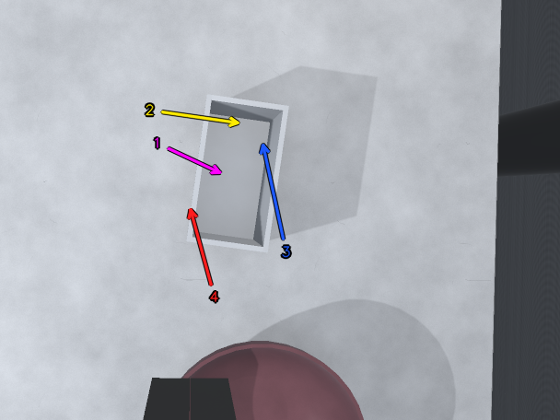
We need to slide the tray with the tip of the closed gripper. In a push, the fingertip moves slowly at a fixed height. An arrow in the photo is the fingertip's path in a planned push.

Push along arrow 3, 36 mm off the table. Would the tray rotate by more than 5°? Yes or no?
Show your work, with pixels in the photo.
The push goes from (283, 238) to (263, 145).
In the photo, it goes mostly up.
The center of mass is at (233, 175).
The push's line passes right of the center of mass.
Pushing up, right of the center of mass, turns it counterclockwise.
Answer: Yes
